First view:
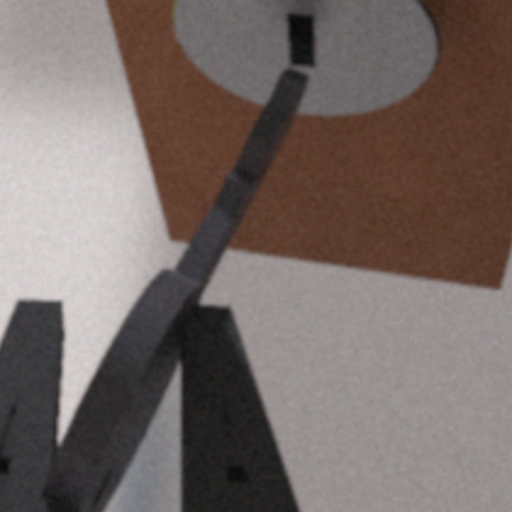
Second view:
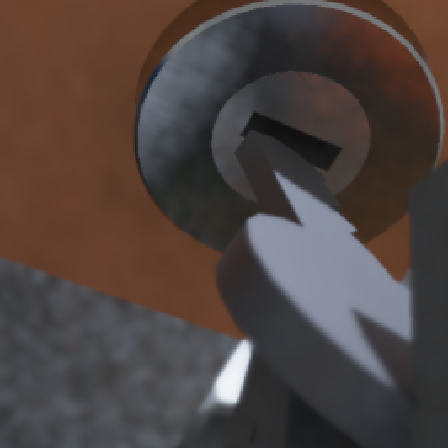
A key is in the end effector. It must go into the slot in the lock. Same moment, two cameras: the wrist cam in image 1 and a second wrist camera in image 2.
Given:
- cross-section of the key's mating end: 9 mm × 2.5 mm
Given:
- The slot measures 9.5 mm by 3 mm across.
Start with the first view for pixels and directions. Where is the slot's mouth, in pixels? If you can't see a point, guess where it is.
(301, 40)

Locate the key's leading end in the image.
(297, 77)

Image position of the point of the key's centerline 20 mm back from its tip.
(218, 226)

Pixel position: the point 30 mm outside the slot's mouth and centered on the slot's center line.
(255, 291)

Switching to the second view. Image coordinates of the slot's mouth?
(291, 141)

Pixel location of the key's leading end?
(276, 155)

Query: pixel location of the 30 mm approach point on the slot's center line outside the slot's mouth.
(321, 352)

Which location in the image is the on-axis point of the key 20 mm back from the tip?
(325, 239)

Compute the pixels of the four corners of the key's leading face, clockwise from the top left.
(272, 137), (296, 152), (280, 174), (256, 159)

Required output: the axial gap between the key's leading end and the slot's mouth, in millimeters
3.7

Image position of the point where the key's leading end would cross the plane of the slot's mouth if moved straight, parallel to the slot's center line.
(274, 135)

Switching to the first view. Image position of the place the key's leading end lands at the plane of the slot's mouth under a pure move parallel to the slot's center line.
(302, 51)

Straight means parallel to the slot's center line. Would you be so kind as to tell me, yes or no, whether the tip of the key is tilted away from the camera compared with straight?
No

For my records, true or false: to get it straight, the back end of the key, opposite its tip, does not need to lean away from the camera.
True

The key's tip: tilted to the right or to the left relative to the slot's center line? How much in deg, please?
15 deg right

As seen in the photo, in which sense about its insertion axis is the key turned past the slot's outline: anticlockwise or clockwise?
clockwise

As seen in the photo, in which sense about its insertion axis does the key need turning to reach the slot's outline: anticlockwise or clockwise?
anticlockwise

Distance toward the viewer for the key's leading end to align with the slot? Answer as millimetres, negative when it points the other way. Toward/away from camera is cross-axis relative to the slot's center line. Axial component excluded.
1.8

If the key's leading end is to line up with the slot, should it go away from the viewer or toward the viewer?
toward
